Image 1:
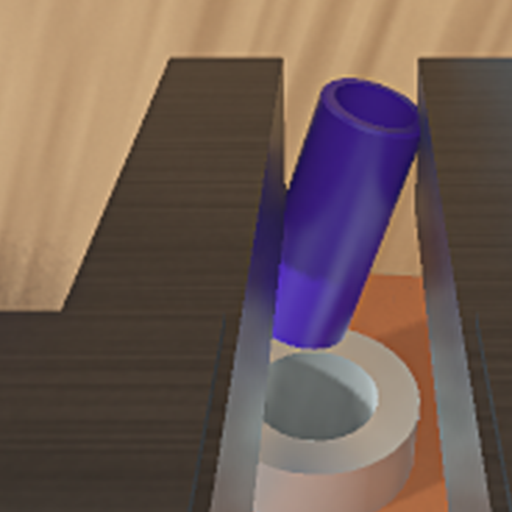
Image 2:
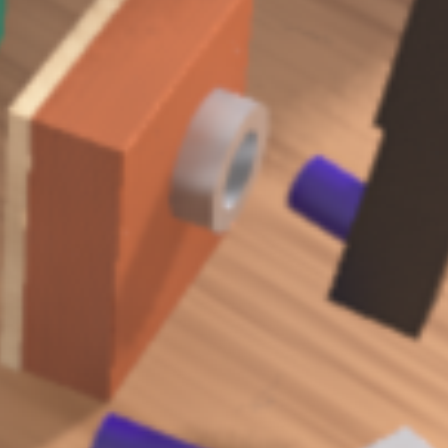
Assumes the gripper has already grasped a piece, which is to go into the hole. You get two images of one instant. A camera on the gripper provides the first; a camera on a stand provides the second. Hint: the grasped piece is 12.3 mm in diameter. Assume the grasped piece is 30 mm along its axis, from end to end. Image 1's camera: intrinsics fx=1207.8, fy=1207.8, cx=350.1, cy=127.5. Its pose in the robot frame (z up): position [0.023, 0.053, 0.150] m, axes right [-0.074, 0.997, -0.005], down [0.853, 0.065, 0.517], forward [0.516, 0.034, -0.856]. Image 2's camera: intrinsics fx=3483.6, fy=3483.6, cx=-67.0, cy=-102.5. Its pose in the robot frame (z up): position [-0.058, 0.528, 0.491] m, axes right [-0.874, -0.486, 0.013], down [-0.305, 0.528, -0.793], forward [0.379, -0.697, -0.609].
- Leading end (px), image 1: (298, 315)
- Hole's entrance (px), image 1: (314, 394)
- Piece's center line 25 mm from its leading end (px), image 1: (361, 142)
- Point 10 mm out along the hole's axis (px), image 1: (318, 333)
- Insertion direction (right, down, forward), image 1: [-0.06, 0.85, 0.52]
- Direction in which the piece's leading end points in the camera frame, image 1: [-0.30, 0.84, 0.45]
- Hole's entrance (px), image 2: (240, 168)
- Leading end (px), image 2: (305, 182)
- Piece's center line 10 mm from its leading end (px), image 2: (346, 208)
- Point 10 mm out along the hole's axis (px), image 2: (287, 185)
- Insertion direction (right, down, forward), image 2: [-0.88, -0.30, 0.37]
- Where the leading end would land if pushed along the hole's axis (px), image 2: (246, 161)
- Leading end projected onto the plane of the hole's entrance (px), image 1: (294, 392)
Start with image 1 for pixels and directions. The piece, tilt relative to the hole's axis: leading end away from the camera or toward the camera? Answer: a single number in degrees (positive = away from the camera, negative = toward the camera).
-3
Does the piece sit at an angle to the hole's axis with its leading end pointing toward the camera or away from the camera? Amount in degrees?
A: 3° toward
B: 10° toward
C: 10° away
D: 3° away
A
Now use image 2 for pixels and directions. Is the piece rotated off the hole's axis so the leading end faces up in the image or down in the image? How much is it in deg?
Up, 12°
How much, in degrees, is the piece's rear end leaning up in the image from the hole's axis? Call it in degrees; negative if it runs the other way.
-12
